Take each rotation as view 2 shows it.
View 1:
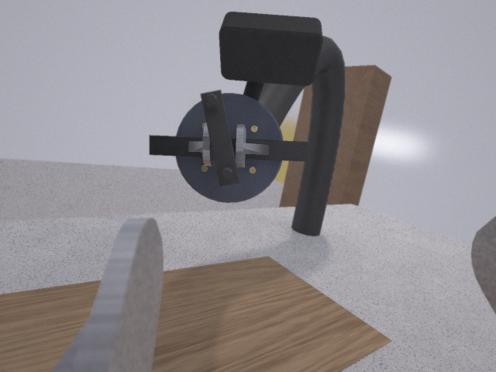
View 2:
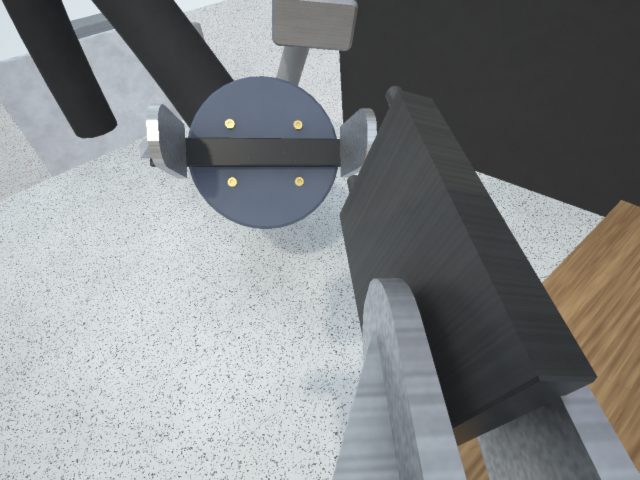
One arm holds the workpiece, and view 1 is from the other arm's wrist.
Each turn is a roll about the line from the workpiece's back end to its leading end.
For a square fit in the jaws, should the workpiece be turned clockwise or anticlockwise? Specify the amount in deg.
14° anticlockwise

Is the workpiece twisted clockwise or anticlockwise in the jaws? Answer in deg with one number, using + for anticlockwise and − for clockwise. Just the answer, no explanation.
-14

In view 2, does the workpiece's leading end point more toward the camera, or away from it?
away
